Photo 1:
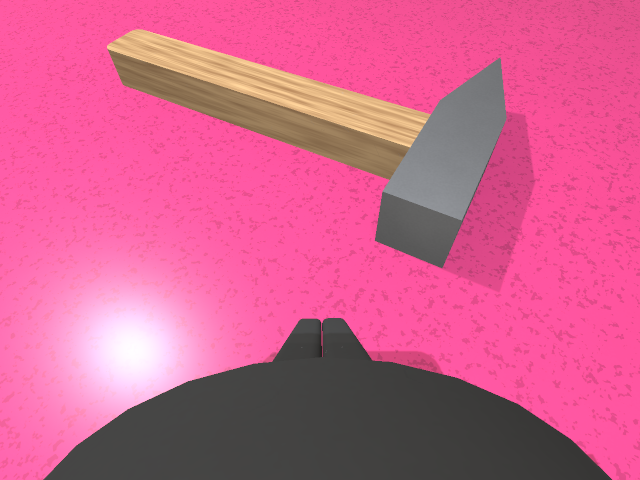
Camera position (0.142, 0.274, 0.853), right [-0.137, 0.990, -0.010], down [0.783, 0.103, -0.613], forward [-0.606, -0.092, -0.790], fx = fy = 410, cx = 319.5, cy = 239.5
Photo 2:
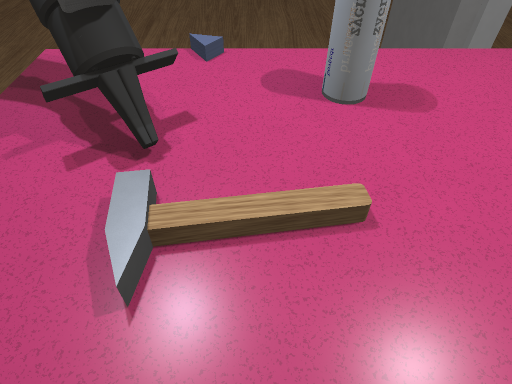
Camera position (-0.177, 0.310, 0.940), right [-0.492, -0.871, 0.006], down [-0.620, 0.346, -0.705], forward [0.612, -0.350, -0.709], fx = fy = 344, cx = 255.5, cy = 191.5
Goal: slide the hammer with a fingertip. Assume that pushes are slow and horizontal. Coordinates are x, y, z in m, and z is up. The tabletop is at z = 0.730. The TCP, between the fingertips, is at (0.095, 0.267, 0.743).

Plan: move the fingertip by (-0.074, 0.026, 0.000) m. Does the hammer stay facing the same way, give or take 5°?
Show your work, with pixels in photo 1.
The push goes from (322, 345) to (415, 175).
In photo 1, it goes mostly up.
The center of mass is at (428, 153).
The push's line passes through the center of mass.
Pushing up, through the center of mass, slides it with almost no turn.
Answer: Yes
